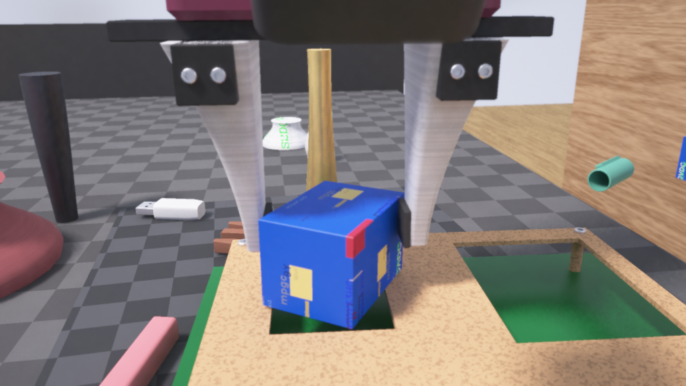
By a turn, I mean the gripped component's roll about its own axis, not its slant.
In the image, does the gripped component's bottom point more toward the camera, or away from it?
away
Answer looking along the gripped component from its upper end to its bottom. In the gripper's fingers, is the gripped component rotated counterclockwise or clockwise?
clockwise
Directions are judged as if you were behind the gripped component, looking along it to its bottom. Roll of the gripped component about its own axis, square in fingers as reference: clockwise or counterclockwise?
clockwise
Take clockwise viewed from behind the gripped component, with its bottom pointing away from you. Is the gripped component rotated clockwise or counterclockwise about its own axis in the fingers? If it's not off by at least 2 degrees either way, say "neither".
clockwise
